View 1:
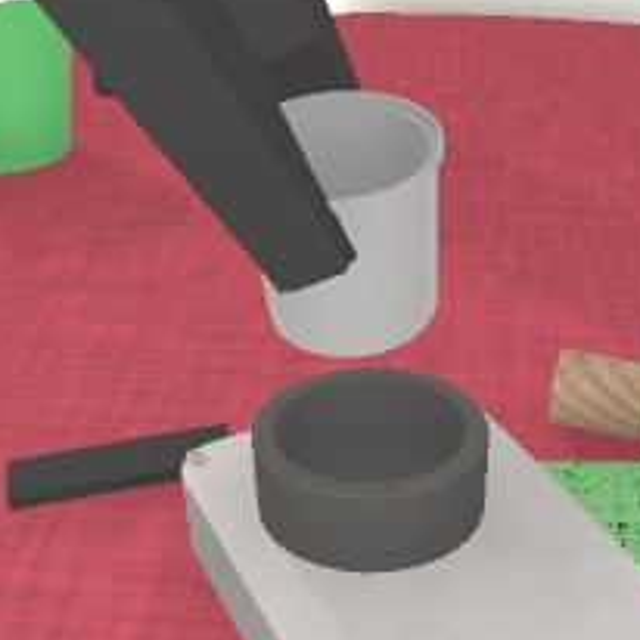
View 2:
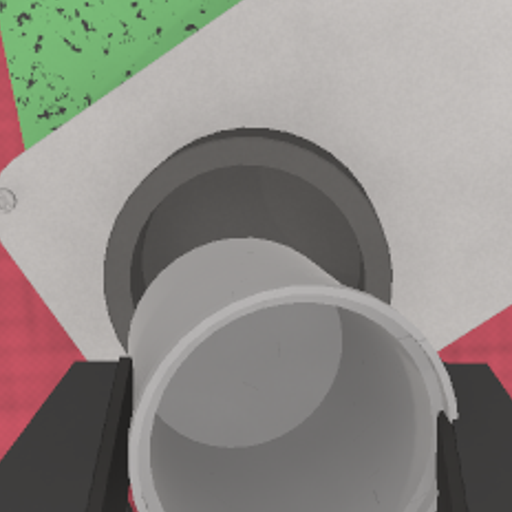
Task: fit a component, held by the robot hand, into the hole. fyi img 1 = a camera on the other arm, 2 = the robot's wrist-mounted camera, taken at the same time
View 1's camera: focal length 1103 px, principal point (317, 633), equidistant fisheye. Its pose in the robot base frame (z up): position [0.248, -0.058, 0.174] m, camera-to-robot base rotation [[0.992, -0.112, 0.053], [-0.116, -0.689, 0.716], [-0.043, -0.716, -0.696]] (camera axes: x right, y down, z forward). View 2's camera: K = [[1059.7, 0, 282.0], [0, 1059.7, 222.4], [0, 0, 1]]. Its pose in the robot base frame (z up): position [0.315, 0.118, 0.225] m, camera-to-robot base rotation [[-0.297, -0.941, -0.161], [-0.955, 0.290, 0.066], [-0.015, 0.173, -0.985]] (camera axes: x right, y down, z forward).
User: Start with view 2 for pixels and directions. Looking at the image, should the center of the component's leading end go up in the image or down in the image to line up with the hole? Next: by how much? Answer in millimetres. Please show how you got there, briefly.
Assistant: Leading end at (239, 346), hole at (247, 281)
Gap along the axis ≈ 30.2 mm
Pushed straight in, it lands at (248, 297)
Its miss has a component of 15.4 px down in the image
Scale that way ≈ 5.51 px/mm
Offset = 15.4 / 5.51 = 2.8 mm
Answer: up, 2.8 mm
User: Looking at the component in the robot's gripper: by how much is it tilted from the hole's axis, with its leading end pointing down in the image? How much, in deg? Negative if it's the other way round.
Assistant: -2
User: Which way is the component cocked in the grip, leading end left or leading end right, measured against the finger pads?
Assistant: left
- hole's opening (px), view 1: (370, 426)
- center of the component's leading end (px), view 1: (353, 301)
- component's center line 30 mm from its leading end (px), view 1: (338, 179)
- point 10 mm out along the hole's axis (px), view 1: (369, 386)
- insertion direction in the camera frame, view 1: [0.04, 0.72, 0.70]
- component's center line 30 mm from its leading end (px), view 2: (283, 423)
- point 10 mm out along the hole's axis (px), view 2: (244, 295)
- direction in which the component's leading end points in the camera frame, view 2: [-0.22, -0.20, 0.96]
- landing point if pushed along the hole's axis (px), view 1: (357, 425)
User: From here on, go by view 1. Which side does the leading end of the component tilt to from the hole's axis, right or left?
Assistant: right
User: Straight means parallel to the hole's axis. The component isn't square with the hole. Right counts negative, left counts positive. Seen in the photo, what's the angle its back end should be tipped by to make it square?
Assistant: -4°
